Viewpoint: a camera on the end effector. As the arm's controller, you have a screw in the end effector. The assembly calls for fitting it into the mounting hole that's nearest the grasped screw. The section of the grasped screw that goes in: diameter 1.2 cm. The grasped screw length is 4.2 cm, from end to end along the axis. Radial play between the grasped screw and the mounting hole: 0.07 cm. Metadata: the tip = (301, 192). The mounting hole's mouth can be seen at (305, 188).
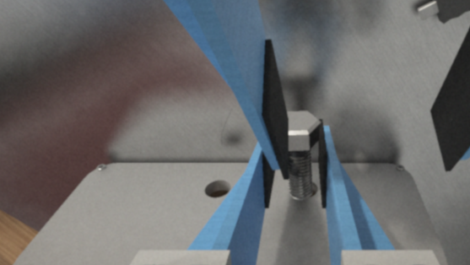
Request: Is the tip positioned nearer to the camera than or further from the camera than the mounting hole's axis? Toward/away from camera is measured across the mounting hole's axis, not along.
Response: nearer

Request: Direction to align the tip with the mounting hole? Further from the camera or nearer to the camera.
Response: further

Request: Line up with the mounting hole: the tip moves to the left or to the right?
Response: right

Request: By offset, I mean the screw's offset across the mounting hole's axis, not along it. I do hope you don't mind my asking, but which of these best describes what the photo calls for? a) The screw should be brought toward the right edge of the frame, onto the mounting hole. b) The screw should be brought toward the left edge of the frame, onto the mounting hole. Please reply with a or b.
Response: a
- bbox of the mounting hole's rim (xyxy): [292, 180, 317, 197]
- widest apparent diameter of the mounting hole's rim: 25 px
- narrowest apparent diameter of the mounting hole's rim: 17 px
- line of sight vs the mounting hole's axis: 47 degrees
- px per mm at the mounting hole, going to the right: 1.9
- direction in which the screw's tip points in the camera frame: [0.04, 0.84, 0.55]
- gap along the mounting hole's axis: 2.6 mm
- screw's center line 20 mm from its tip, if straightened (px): (300, 160)
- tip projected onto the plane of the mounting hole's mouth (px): (301, 196)
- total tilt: 3 degrees
